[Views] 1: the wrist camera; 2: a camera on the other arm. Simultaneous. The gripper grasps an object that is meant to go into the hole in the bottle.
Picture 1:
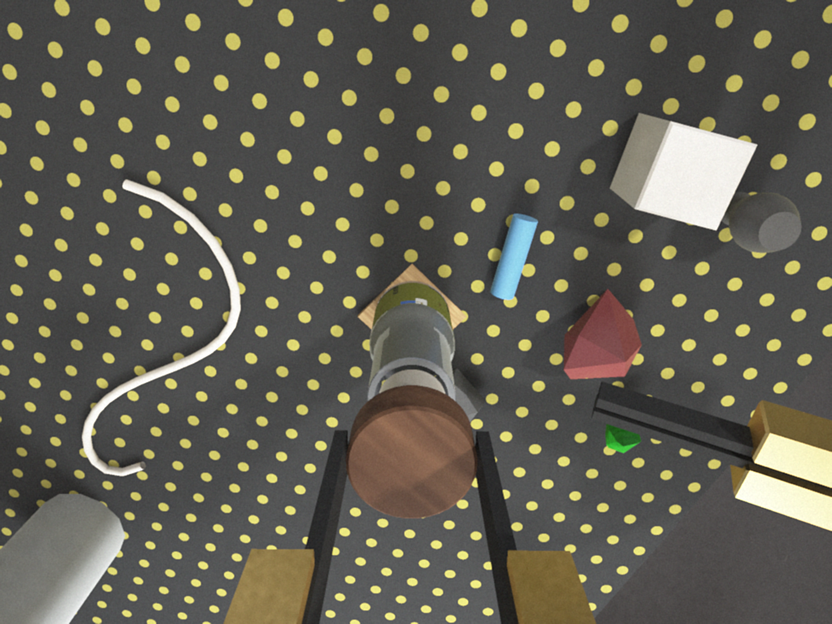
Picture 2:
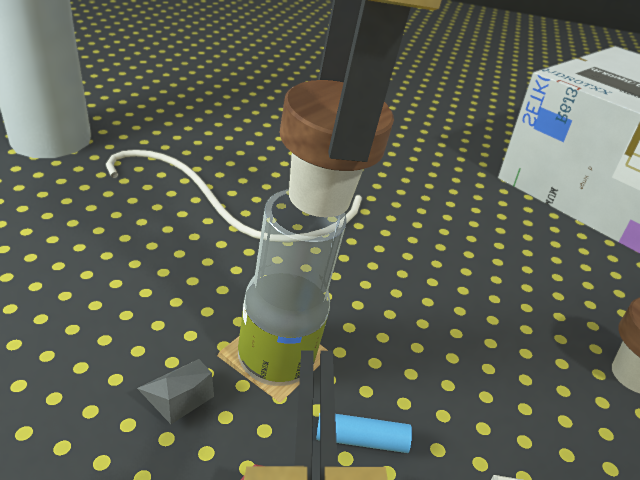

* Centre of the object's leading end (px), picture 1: (412, 400)
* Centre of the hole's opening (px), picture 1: (411, 398)
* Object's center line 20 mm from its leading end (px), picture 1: (411, 426)
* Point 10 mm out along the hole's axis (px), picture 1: (411, 410)
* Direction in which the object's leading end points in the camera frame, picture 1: [0.00, -0.33, 0.94]
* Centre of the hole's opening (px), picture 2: (306, 213)
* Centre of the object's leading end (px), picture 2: (319, 197)
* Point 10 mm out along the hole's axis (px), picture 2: (309, 195)
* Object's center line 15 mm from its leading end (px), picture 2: (325, 168)
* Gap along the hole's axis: 0.95 cm
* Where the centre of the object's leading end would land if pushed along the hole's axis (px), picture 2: (315, 214)
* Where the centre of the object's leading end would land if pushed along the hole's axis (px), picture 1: (412, 389)
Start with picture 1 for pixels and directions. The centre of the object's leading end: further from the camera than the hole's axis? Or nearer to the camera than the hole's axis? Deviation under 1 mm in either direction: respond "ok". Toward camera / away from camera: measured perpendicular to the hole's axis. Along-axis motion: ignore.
Nearer
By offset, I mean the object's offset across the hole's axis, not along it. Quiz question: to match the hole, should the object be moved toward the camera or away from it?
Away from it
